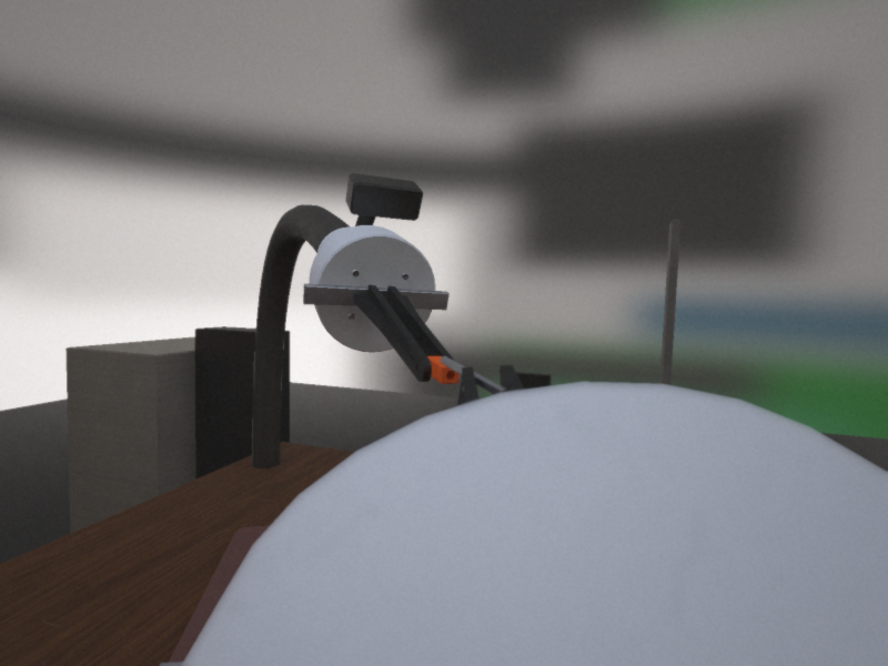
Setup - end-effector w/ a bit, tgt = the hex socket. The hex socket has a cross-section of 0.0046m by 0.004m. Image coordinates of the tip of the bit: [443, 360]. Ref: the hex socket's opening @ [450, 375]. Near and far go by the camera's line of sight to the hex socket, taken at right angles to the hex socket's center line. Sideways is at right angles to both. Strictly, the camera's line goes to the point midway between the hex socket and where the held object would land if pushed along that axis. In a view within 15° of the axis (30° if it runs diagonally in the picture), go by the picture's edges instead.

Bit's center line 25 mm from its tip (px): [468, 374]
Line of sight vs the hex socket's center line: 27°
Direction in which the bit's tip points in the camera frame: [-0.37, -0.16, 0.92]
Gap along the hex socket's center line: 5.5 mm
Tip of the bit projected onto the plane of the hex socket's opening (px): [438, 357]
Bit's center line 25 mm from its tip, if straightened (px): [468, 374]
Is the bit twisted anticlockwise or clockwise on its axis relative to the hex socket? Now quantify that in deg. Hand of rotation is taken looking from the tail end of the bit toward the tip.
Can't tell exactly from this view: somewhere between 3° clockwise and 32° anticlockwise. A closer look or another angle would help.
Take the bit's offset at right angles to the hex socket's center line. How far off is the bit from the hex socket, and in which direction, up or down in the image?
4.1 mm up
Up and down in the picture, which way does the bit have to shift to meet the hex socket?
Down
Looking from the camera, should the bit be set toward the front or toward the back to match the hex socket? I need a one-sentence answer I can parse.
It should be set toward the back.
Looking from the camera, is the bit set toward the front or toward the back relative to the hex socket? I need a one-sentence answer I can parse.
It is set toward the front.
